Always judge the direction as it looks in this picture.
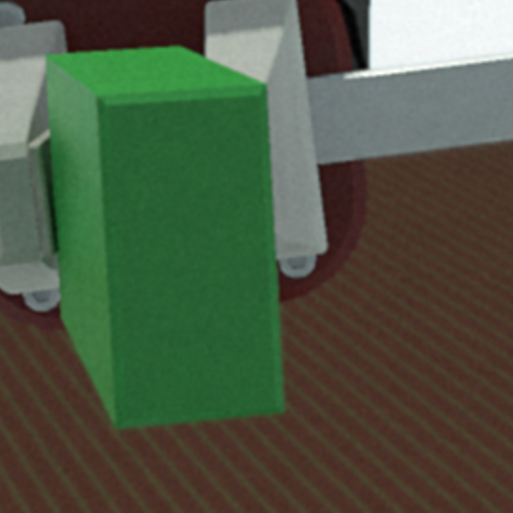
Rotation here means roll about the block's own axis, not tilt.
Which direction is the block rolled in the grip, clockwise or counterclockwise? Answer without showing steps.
Clockwise
